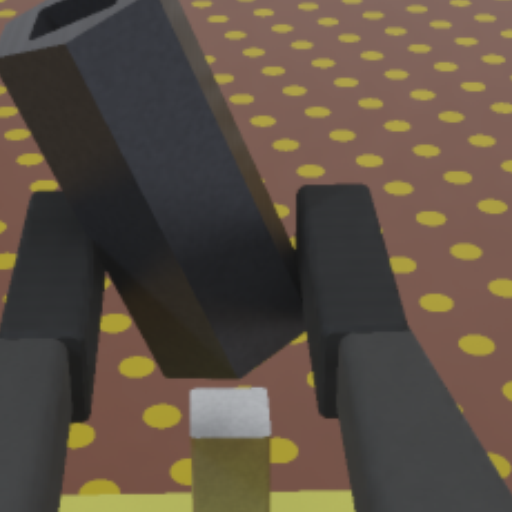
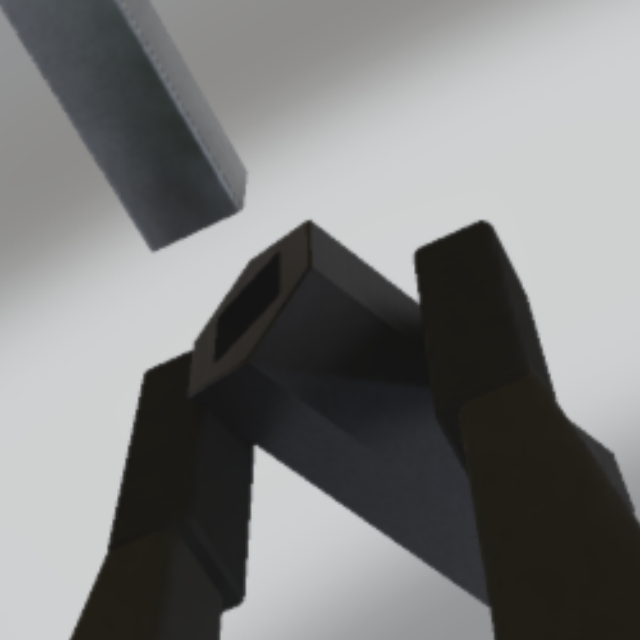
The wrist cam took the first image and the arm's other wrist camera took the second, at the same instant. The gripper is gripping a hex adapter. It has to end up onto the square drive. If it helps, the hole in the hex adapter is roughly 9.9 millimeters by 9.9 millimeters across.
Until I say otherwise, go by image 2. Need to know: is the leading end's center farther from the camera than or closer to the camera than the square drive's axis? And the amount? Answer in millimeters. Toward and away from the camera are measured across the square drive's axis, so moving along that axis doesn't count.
Farther, 1.5 mm

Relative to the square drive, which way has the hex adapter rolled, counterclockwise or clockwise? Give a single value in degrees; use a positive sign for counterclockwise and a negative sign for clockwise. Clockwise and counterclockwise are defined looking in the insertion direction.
-1
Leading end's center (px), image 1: [238, 328]
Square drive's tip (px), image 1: [229, 412]
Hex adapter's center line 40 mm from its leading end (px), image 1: [88, 31]
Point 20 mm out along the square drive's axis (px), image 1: [228, 270]
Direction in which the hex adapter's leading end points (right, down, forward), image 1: [0.41, 0.81, 0.41]
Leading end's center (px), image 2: [247, 306]
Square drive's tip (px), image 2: [200, 211]
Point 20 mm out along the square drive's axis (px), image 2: [299, 378]
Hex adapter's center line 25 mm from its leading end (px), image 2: [438, 445]
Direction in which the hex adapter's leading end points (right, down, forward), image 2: [-0.76, -0.57, -0.31]
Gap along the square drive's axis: 11.2 mm
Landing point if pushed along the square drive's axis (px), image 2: [190, 210]
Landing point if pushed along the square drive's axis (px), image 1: [238, 405]

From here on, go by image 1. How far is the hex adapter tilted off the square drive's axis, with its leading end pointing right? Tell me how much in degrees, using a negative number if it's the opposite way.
23

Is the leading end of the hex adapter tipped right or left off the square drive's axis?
Right
